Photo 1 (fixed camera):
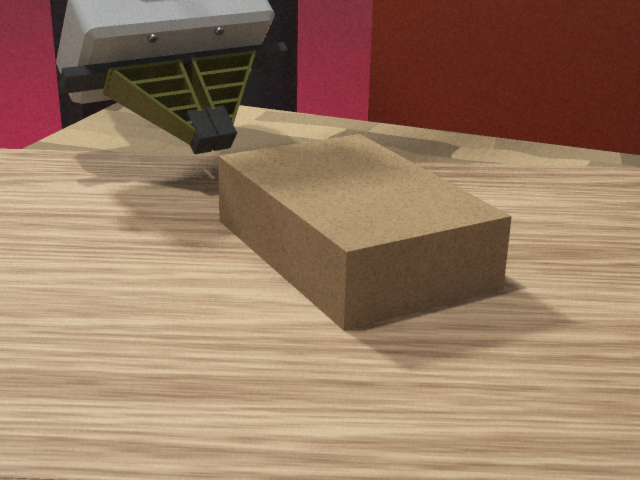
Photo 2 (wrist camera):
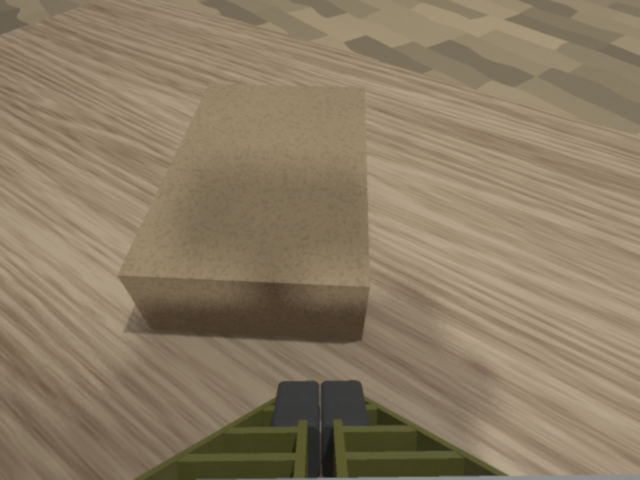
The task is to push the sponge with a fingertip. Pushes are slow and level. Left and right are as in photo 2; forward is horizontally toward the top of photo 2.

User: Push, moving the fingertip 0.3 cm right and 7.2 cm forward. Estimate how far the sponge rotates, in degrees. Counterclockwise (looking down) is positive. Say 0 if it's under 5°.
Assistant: 14

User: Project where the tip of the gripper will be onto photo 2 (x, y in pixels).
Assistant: (327, 197)

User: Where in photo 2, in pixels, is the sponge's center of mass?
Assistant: (273, 191)

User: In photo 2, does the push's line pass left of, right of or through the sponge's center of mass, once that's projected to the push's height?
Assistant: Right of it
